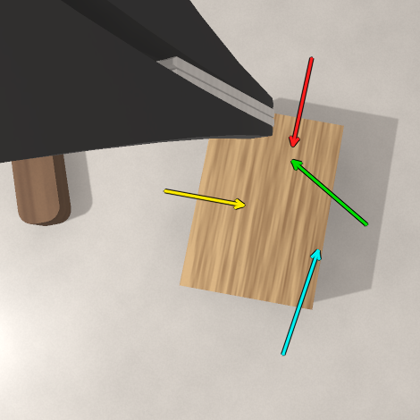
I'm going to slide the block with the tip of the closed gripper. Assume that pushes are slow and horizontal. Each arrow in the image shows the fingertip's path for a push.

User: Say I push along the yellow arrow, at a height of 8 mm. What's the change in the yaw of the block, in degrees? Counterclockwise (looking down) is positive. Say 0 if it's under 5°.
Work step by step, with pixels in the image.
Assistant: The push goes from (165, 191) to (243, 205).
In the image, it goes mostly right.
The center of mass is at (264, 207).
The push's line passes through the center of mass.
Pushing right, through the center of mass, slides it with almost no turn.
Answer: 0
